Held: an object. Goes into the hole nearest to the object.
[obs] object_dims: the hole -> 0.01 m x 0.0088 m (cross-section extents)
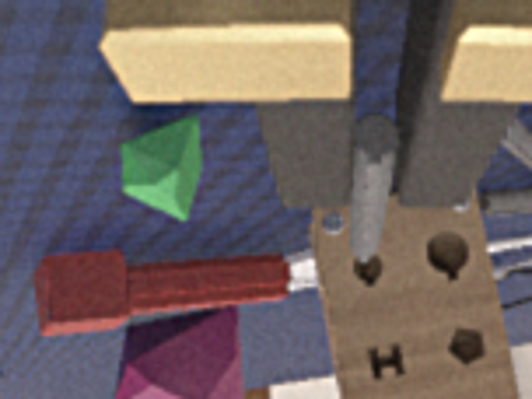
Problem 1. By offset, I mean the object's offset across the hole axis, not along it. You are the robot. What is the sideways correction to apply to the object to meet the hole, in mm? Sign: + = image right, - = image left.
+1.8 mm
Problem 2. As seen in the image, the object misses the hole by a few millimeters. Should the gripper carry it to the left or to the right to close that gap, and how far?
To the right, 1.8 mm
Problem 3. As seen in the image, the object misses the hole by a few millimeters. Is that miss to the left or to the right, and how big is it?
To the left, 1.8 mm
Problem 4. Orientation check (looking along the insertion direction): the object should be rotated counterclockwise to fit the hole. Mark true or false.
True
